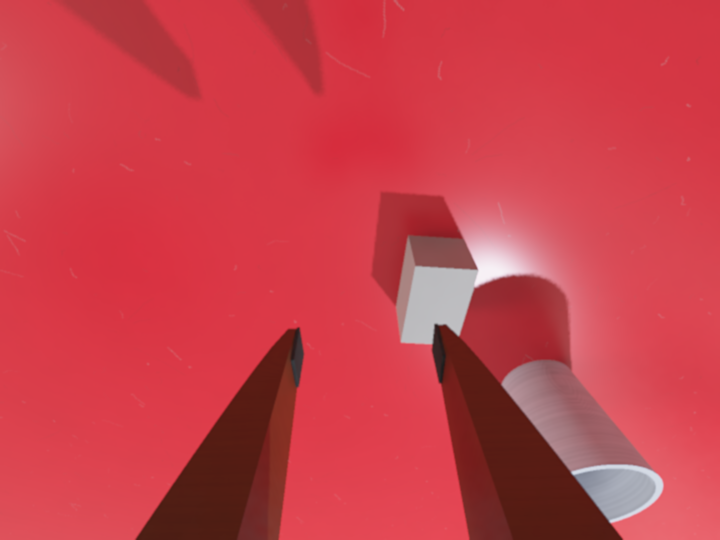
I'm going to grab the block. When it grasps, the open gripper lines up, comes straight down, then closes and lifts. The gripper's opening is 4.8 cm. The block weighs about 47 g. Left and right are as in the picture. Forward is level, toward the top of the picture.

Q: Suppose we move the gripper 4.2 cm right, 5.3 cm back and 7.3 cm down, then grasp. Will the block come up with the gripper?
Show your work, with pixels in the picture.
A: Open fingertips: [393, 316] and [472, 314]
Their height above the table: 1.2 cm
Way in: clear.
The fingers overlap it by 1.9 cm from their tips.
Width at the pads: 3.1 cm
Once gripped, the pads press on it head-on.
Weight: about 47 g
Center of mass: [432, 291], 2.3 cm horizontally from the middle of where it's gripped
The pads can hold that.
Answer: Yes

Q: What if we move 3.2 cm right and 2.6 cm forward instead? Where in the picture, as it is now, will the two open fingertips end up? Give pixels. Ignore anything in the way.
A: [391, 283] and [537, 279]

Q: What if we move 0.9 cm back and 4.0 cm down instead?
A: [314, 293] and [416, 290]
